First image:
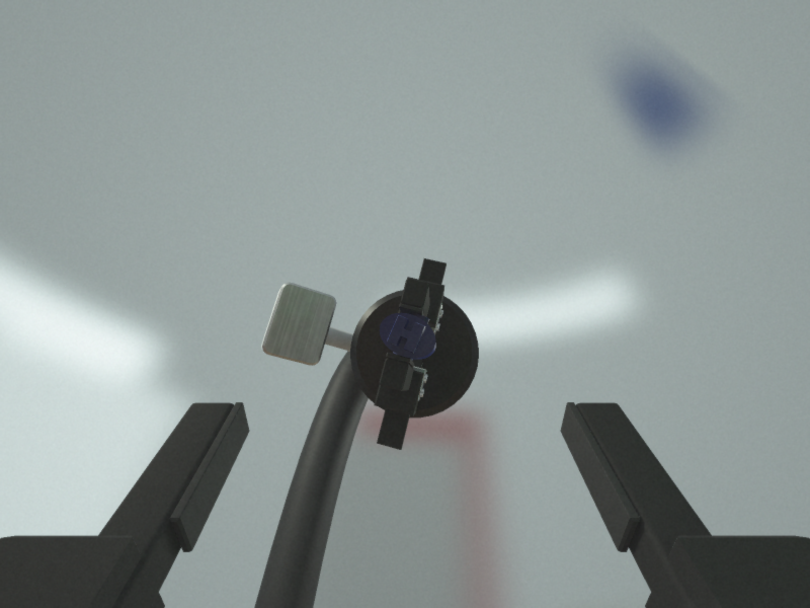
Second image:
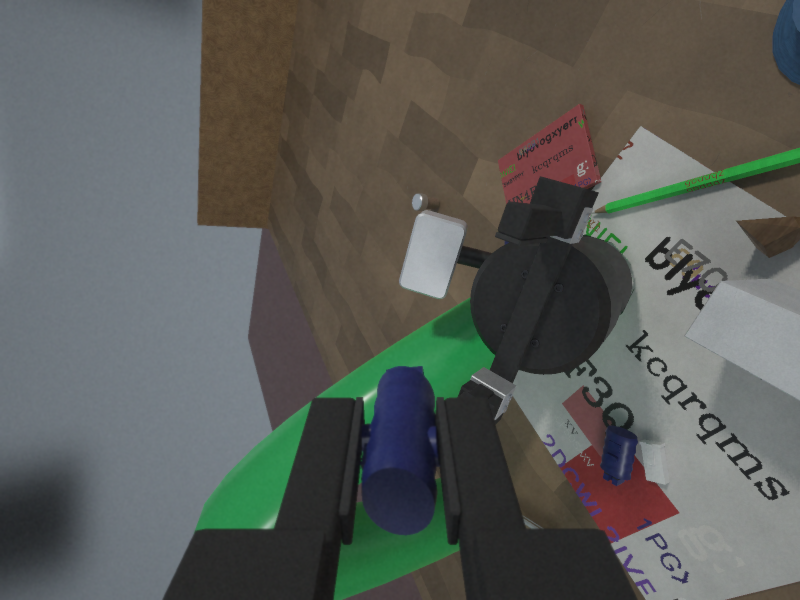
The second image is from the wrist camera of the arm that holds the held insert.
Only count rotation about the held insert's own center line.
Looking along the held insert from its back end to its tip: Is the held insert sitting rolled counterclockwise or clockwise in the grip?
Counterclockwise
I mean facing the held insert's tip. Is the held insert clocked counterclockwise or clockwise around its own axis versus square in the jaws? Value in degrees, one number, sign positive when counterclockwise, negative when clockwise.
-10
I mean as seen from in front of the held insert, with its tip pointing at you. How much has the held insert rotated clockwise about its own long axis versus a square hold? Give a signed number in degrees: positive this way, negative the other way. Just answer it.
10
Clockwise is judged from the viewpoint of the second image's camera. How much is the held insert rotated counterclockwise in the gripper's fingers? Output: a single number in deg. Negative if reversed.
10
